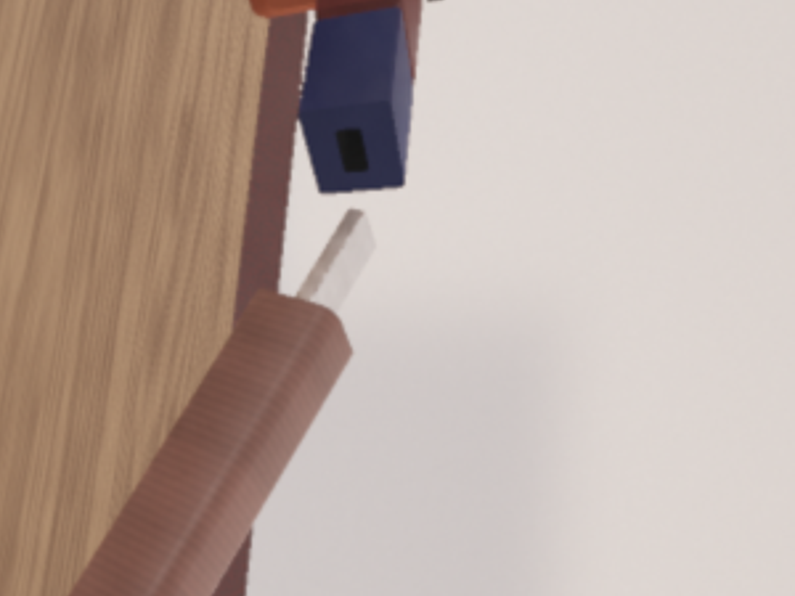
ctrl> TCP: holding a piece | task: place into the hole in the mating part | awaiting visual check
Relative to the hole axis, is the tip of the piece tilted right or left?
Right
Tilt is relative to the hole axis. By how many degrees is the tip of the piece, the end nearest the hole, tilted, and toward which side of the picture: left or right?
21° to the right
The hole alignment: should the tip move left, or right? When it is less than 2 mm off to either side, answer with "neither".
neither
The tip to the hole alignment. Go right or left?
Left
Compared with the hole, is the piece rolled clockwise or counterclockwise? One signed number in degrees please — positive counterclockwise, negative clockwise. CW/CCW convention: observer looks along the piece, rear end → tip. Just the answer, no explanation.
3
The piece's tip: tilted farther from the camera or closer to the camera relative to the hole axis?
Closer
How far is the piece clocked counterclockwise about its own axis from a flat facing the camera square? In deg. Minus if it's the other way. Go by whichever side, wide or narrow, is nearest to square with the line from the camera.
28
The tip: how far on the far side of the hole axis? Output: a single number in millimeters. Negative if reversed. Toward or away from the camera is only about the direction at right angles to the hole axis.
-1
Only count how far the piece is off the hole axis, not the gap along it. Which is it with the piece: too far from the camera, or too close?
Too close to the camera, 1 mm.
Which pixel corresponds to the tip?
[363, 227]
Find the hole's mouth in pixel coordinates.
[352, 150]
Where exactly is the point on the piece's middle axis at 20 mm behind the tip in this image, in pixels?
[225, 454]
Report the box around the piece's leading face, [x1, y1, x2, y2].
[348, 206, 377, 246]
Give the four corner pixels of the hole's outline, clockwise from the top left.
[334, 130], [360, 127], [369, 170], [344, 173]
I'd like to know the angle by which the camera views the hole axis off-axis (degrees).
48
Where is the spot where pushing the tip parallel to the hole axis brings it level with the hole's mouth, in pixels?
[373, 138]
